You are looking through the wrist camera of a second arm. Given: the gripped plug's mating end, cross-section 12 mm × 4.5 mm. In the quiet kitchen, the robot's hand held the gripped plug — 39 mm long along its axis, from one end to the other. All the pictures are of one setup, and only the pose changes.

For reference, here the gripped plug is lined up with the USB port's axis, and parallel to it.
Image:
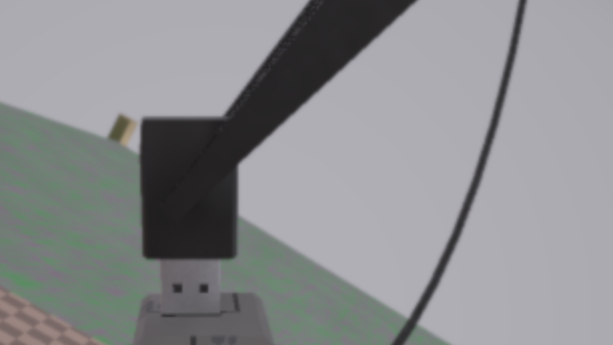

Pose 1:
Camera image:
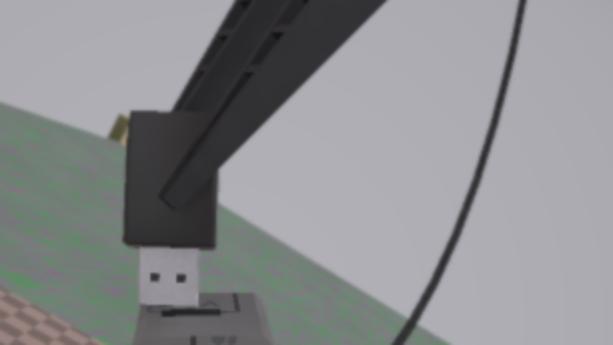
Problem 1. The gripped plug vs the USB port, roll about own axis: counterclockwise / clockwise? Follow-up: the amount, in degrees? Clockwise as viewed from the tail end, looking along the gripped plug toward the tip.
4° clockwise

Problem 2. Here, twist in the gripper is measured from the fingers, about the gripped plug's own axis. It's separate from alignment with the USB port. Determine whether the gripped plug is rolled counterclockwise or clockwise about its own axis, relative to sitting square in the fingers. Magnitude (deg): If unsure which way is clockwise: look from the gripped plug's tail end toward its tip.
31° clockwise

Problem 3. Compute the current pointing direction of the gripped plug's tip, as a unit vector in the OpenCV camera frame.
[-0.04, 1.00, 0.00]

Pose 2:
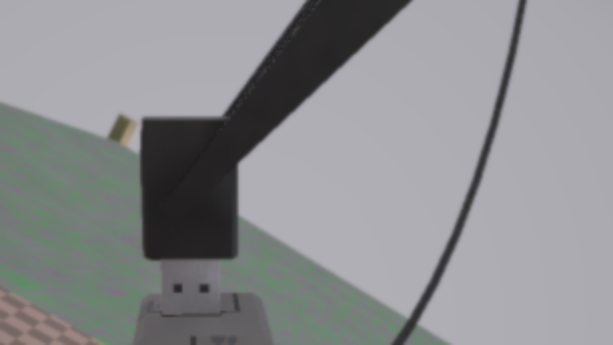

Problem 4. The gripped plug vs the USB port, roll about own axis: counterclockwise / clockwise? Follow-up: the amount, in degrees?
0°

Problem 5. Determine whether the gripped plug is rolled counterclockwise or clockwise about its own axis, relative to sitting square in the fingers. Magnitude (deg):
0°

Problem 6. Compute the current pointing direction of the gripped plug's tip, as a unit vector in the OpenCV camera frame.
[0.00, 0.95, 0.31]

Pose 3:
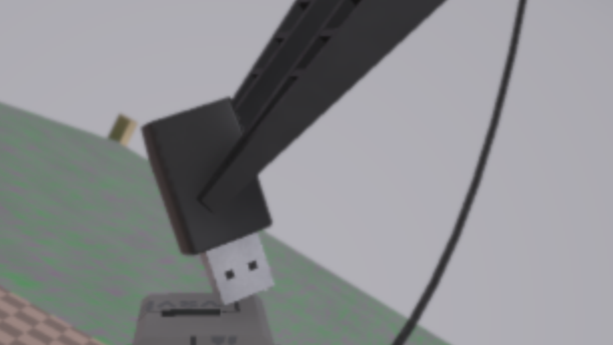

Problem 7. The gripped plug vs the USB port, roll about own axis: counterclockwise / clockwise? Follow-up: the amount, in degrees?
20° counterclockwise

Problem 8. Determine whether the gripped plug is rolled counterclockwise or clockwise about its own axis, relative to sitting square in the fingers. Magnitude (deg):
2° counterclockwise

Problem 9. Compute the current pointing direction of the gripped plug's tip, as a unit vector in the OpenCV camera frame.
[0.32, 0.93, 0.19]

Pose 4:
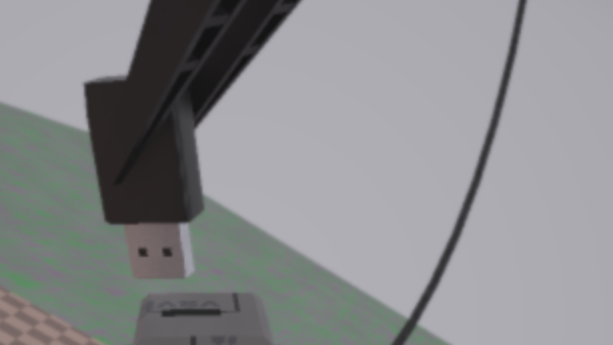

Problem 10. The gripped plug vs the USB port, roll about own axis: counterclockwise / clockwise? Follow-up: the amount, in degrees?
21° clockwise

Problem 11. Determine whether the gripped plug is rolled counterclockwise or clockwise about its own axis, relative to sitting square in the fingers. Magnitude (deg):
14° counterclockwise

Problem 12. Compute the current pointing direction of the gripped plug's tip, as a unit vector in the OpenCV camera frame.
[0.11, 0.92, 0.39]

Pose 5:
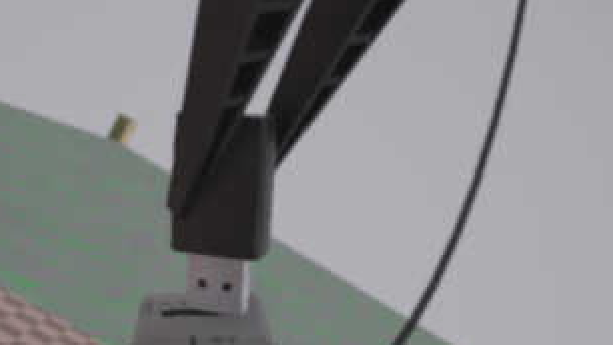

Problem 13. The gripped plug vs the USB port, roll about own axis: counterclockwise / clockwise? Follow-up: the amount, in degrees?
21° clockwise

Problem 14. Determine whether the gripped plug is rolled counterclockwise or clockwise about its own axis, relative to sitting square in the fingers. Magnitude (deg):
29° counterclockwise

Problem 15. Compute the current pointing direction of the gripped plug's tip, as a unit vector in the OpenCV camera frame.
[-0.05, 0.95, 0.31]

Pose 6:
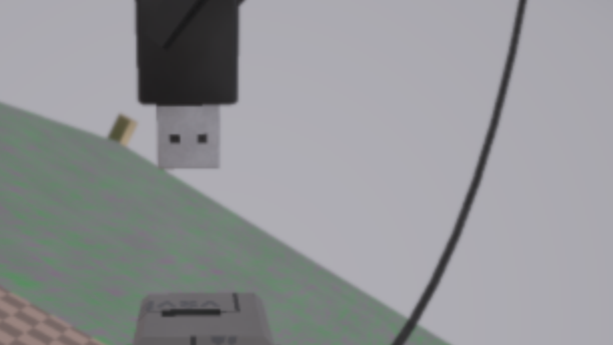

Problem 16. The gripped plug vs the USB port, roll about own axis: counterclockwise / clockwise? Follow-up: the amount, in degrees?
0°

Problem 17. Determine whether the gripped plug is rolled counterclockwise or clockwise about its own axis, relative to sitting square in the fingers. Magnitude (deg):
15° counterclockwise

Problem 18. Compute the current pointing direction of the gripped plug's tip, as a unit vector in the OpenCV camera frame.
[0.00, 0.95, 0.30]

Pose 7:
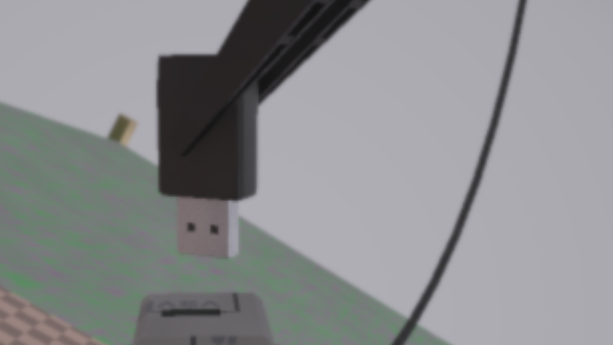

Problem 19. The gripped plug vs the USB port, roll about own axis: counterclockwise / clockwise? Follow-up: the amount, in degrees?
28° clockwise

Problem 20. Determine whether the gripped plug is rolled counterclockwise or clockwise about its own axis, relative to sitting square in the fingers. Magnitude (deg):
0°

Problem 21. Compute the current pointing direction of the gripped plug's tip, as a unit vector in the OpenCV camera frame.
[0.00, 0.95, 0.30]
